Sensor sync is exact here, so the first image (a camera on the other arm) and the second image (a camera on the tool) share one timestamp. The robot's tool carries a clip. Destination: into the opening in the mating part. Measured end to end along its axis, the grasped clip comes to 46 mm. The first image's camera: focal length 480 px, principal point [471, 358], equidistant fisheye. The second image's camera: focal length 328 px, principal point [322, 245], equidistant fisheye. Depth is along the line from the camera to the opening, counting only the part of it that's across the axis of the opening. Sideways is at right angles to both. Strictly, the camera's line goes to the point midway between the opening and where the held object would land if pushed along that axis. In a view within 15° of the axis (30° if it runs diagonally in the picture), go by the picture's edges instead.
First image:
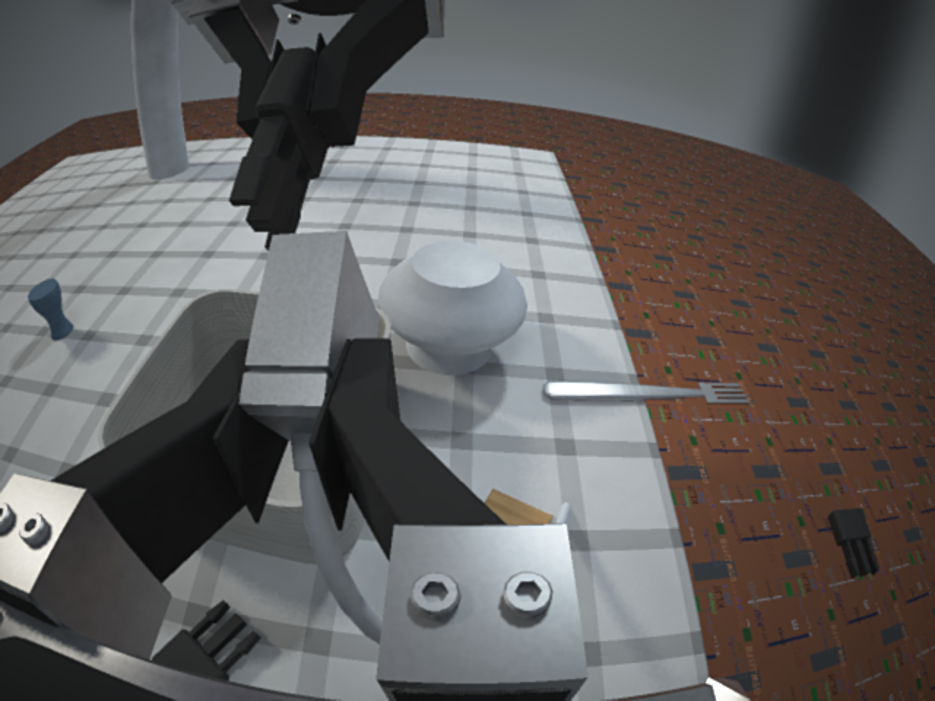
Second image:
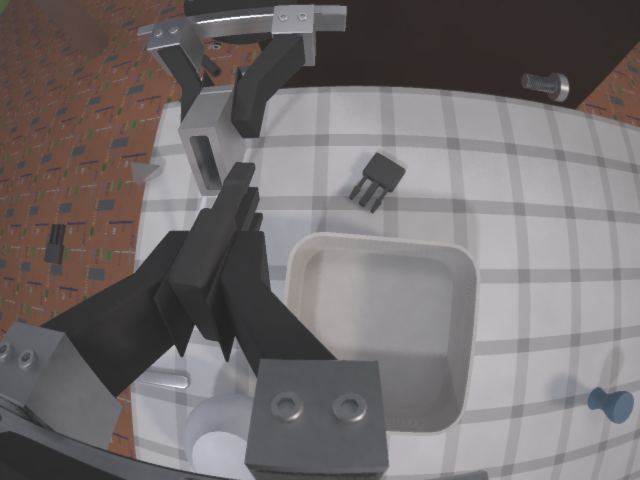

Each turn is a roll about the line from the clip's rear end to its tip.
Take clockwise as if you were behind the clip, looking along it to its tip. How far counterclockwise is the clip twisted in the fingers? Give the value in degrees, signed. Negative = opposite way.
0
